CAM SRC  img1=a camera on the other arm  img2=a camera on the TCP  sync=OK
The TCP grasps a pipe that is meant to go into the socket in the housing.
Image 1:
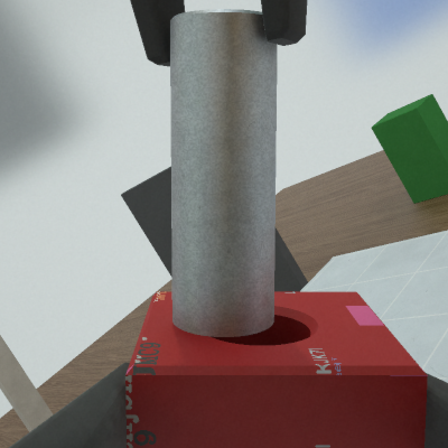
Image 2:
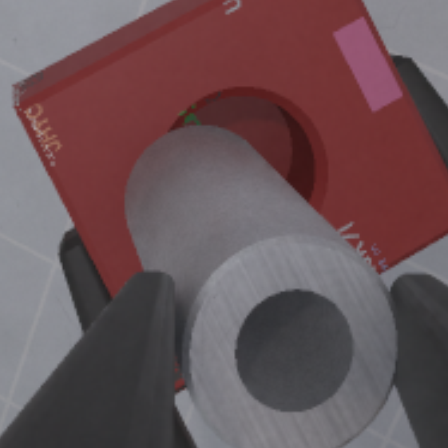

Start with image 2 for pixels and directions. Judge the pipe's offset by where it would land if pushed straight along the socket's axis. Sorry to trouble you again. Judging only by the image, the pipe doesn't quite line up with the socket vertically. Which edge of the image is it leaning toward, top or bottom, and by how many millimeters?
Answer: Bottom, 4 mm

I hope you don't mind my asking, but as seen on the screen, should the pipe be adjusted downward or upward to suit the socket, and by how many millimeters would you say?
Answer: Upward, 4 mm
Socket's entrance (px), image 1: (257, 323)
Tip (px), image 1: (223, 318)
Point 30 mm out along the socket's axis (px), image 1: (258, 214)
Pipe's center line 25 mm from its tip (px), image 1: (223, 228)
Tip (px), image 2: (199, 200)
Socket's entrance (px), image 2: (242, 175)
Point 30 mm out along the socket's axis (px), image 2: (275, 214)
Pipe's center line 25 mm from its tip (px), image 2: (221, 235)
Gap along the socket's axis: 1 mm
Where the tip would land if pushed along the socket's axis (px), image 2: (198, 199)
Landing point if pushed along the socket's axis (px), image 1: (223, 322)
